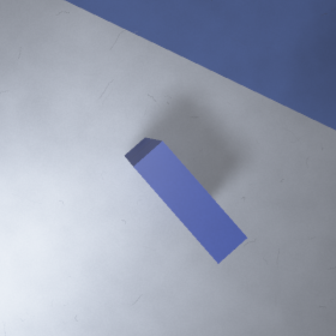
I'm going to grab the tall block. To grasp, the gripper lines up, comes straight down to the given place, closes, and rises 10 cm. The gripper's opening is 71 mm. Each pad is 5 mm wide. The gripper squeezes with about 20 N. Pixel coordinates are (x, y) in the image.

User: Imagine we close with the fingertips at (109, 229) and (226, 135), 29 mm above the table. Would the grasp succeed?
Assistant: Yes
